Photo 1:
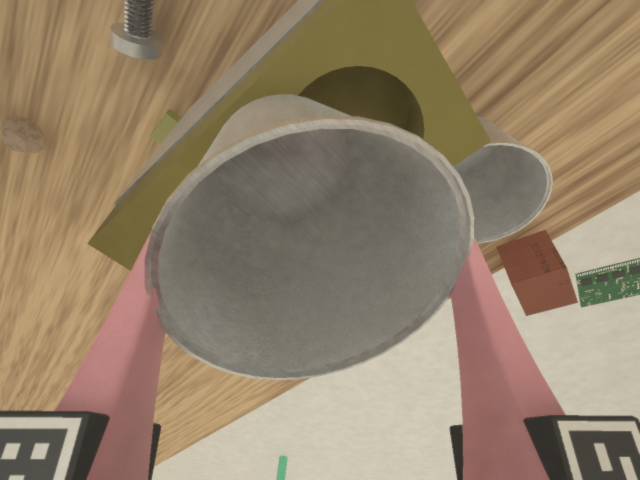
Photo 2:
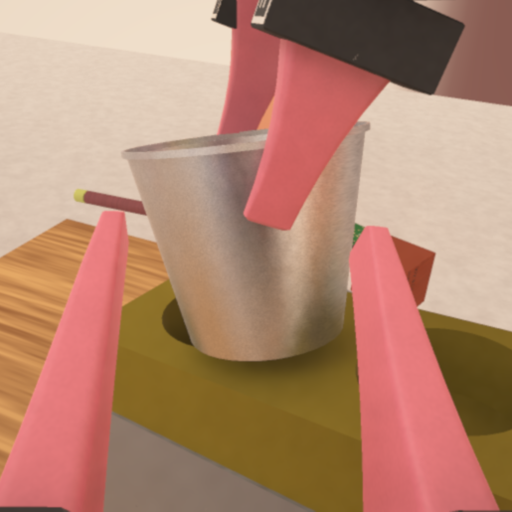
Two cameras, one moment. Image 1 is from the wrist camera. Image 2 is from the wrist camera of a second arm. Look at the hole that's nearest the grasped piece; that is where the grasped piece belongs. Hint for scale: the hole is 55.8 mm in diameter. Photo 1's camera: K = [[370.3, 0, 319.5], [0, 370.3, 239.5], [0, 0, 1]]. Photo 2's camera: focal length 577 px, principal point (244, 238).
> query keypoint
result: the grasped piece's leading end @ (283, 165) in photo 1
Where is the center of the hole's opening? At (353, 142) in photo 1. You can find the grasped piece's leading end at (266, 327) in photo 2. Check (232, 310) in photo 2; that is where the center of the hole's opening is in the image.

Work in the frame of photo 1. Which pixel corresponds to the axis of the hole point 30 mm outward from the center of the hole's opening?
(364, 178)
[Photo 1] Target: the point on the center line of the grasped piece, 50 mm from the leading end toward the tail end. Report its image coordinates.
(308, 241)
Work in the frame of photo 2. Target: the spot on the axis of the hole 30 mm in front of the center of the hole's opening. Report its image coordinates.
(226, 240)
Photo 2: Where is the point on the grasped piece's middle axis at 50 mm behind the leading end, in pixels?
(250, 186)
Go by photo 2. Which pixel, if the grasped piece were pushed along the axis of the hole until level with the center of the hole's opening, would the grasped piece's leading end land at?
(267, 342)
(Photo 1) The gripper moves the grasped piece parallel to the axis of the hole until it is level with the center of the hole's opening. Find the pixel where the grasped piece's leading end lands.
(284, 158)
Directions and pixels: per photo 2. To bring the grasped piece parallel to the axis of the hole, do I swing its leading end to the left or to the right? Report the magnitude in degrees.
left, 2.5°
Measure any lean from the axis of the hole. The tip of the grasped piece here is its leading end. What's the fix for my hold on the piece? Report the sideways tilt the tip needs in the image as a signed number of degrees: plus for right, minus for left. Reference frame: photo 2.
-2.5°
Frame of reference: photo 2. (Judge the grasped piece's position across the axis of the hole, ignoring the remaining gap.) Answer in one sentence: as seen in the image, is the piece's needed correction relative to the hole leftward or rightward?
Its needed correction is leftward.
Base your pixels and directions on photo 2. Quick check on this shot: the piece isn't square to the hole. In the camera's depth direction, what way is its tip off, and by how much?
Toward the camera, 9.6°
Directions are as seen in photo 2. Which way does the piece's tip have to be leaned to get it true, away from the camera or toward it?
Away
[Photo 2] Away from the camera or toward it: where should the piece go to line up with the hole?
Away from it
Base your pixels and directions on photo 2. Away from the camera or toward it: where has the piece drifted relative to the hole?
Toward it
